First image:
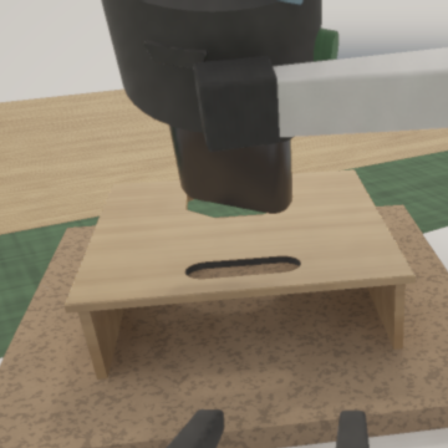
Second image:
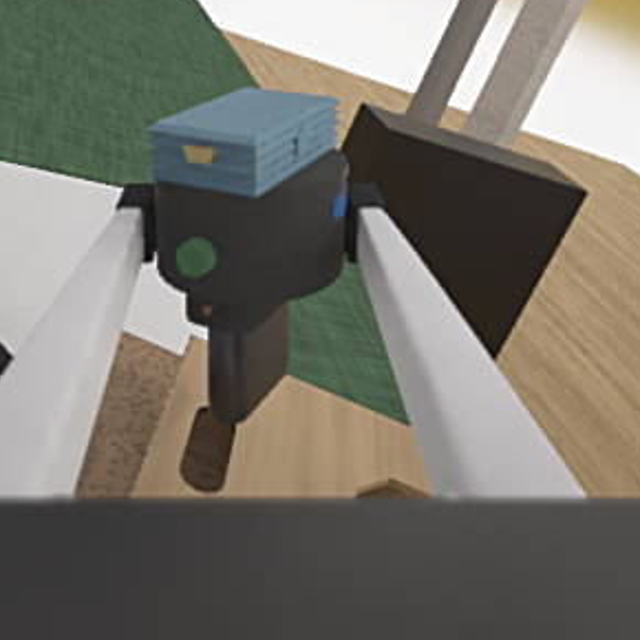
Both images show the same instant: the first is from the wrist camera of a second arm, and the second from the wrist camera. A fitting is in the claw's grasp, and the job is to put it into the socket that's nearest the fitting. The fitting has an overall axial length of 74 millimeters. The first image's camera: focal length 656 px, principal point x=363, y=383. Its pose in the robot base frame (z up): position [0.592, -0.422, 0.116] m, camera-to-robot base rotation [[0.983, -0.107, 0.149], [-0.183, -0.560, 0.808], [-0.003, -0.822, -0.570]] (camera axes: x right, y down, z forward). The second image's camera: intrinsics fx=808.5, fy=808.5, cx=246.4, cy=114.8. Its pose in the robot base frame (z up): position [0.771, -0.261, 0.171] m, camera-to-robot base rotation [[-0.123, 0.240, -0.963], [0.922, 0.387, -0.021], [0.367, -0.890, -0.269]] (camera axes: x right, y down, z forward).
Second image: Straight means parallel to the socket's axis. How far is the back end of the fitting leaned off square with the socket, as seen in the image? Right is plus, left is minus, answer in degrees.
-22°
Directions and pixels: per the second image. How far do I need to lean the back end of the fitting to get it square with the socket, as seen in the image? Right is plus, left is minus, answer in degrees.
22°
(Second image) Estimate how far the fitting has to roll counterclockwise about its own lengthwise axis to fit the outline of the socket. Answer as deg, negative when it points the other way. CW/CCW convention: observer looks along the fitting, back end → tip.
21
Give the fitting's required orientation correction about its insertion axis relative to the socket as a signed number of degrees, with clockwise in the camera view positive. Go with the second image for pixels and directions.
-21°
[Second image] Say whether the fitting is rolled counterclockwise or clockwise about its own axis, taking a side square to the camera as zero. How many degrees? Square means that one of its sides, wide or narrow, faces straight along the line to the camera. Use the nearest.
clockwise, 28°
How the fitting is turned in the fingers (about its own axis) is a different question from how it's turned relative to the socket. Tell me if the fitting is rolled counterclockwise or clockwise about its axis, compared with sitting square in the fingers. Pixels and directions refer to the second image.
clockwise
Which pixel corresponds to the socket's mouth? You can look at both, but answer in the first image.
x=243, y=267
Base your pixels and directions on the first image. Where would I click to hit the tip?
x=237, y=195
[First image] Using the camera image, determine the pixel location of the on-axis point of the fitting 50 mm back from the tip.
x=216, y=11
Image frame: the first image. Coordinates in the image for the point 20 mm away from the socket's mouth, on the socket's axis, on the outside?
x=235, y=199
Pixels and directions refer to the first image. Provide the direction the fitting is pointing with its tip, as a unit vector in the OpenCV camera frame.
[-0.07, 0.56, 0.83]
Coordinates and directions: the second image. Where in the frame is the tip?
x=250, y=391
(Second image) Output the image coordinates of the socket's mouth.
x=209, y=446
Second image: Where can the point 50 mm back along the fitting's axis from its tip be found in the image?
x=250, y=205
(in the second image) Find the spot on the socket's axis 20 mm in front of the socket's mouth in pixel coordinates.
x=237, y=384
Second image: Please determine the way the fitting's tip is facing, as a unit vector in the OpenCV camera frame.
[0.00, 0.97, 0.24]
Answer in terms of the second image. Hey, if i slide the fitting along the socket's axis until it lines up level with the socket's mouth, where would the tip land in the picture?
x=221, y=453
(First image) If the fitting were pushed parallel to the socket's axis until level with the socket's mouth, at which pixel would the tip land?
x=244, y=261
